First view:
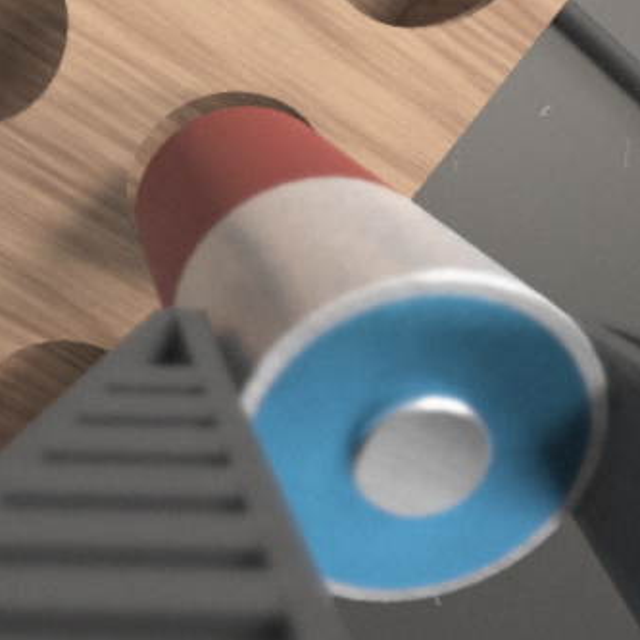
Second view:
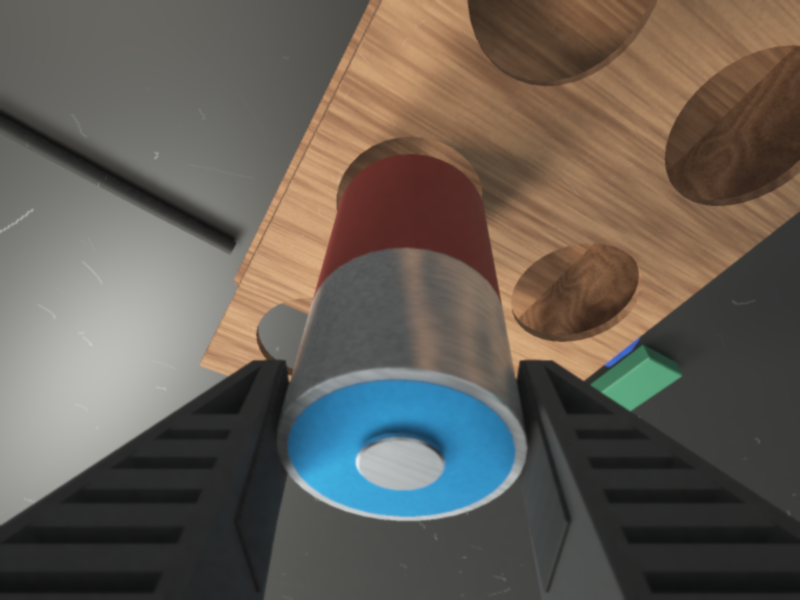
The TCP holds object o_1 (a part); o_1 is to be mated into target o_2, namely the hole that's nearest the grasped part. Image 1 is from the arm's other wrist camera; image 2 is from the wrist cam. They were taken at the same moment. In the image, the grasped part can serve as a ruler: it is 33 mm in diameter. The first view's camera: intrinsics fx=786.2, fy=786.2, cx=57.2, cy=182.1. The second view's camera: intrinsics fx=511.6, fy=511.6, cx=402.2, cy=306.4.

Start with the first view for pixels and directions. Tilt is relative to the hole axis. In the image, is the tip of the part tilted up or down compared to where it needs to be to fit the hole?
up
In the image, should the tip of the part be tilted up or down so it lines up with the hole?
down
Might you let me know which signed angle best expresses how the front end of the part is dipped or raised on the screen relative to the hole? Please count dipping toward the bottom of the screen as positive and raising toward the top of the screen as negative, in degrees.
-2°
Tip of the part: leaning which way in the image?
Left
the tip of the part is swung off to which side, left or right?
left
